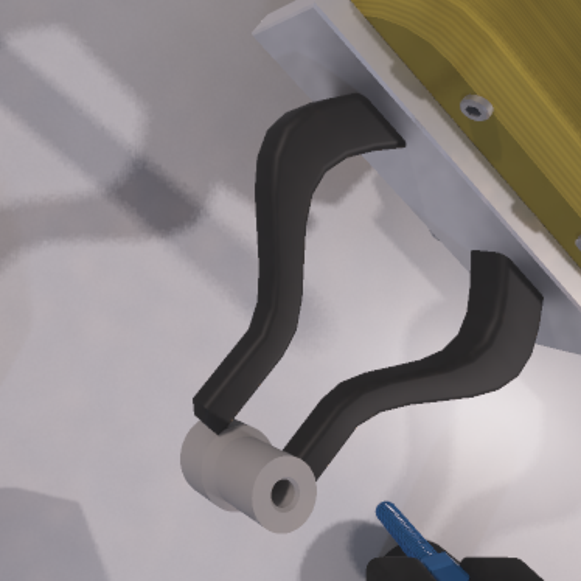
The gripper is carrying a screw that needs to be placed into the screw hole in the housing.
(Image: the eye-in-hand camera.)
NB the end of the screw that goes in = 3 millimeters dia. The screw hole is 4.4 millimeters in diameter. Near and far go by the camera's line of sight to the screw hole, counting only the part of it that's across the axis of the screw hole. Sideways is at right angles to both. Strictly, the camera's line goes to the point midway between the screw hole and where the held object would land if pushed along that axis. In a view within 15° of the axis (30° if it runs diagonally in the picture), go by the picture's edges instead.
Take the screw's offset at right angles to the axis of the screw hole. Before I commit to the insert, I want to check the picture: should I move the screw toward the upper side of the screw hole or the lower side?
Move it toward the lower side in the picture.

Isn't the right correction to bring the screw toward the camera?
Yes

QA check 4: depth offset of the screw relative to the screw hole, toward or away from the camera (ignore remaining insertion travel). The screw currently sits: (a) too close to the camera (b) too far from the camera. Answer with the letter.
b

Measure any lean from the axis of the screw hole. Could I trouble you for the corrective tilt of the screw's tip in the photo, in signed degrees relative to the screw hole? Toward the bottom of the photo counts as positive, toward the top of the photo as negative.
+14°

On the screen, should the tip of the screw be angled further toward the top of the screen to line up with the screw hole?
No

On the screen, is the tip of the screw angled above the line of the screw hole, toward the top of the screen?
Yes

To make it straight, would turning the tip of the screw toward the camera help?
Yes

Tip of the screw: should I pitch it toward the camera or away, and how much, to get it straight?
Toward, 16°

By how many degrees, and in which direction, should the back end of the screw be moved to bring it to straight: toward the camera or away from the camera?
16°, away from the camera
